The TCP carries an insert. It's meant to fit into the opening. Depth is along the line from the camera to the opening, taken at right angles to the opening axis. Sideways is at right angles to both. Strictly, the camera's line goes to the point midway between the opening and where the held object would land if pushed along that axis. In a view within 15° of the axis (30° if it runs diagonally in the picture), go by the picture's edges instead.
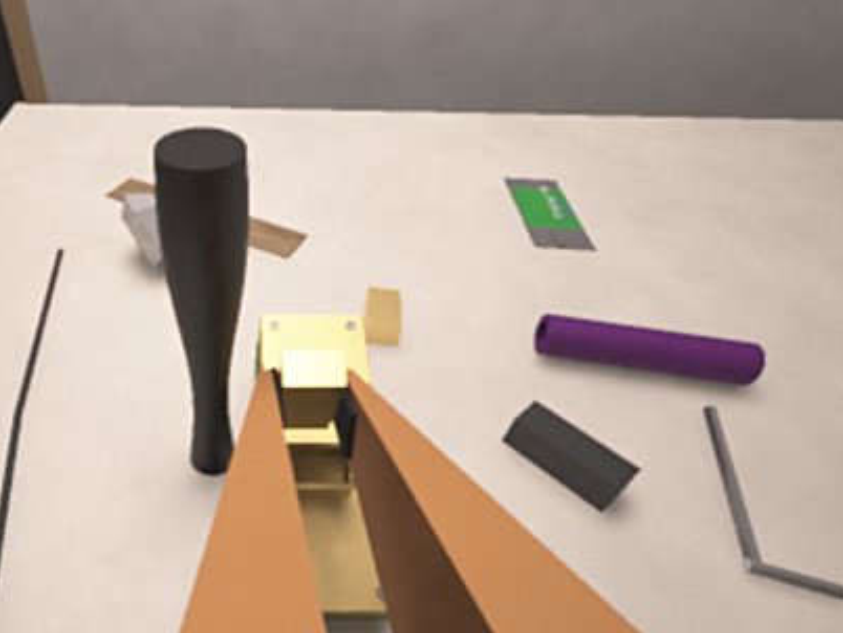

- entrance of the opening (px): [320, 464]
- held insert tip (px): [301, 413]
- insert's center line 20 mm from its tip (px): [308, 387]
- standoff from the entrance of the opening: 6.3 mm
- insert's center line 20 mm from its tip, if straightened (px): [308, 387]
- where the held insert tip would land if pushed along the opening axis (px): [299, 421]

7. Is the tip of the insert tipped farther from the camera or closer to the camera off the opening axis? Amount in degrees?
0 degrees

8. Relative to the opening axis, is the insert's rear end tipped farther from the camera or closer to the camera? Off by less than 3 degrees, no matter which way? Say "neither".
neither

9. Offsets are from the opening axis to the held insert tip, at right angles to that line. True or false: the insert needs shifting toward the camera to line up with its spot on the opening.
True
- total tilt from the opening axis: 0 degrees
